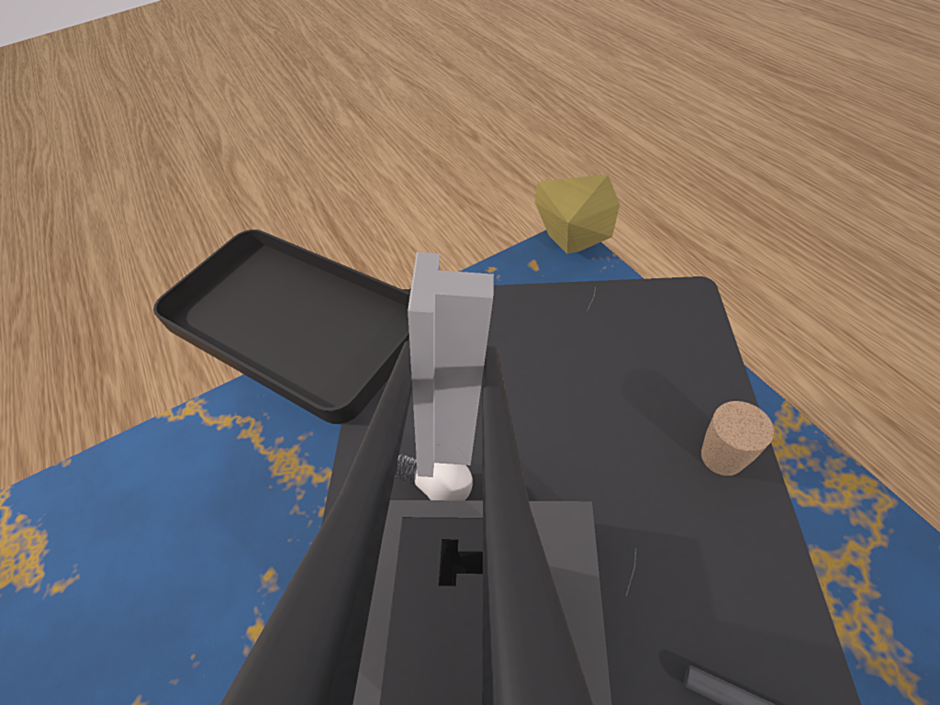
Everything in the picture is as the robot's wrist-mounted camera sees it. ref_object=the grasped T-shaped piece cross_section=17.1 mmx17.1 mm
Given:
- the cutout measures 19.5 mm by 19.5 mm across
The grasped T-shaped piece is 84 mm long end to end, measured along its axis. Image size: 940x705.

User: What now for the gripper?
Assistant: Tilt the grasped T-shaped piece's top 8 deg left and 3 deg away from the camera, pivoting on its tip. Shift the grasped T-shaped piece 0.006 m left and 0.014 m towards the camera. Then guide it straight in.
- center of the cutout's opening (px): (462, 562)
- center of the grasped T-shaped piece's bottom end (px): (445, 454)
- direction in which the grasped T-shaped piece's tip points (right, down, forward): [-0.06, 0.59, 0.81]
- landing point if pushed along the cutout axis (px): (466, 525)
